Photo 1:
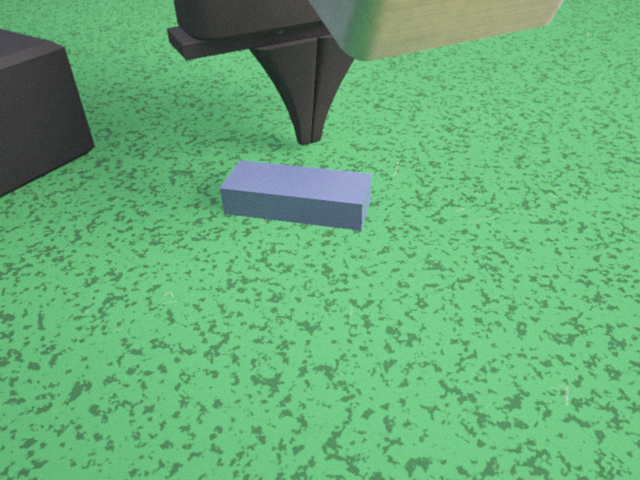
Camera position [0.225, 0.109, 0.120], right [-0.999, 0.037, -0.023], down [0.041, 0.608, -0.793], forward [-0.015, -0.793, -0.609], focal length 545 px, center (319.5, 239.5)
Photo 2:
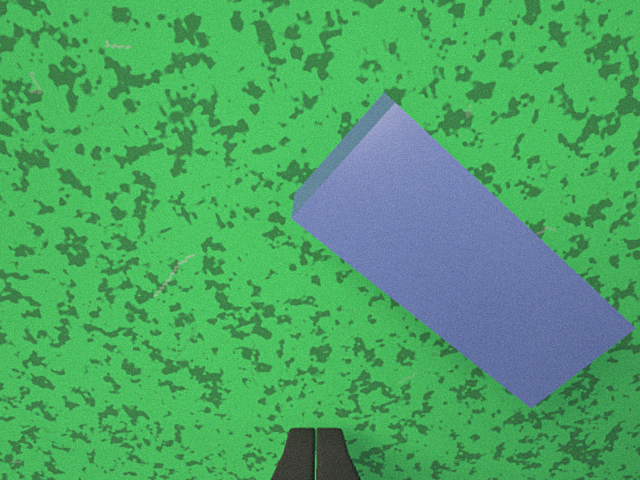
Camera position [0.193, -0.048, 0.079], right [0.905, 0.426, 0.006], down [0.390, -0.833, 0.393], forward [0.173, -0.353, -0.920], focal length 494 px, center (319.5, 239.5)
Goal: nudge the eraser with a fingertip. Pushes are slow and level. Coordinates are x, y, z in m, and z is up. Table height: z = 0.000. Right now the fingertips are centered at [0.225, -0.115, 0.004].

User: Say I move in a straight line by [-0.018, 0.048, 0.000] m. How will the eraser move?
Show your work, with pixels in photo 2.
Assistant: The push goes from [315, 434] to [340, 183].
In photo 2, it goes mostly up.
The center of mass is at [461, 259]. Projected to the push's height, it's at [459, 255].
The push's line passes left of the center of mass.
Pushing up, left of the center of mass, turns it clockwise.
Answer: It slides, and turns clockwise by about 25° (seen from above).

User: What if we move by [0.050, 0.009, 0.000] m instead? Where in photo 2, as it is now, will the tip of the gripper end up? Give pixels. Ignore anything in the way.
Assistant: [549, 479]
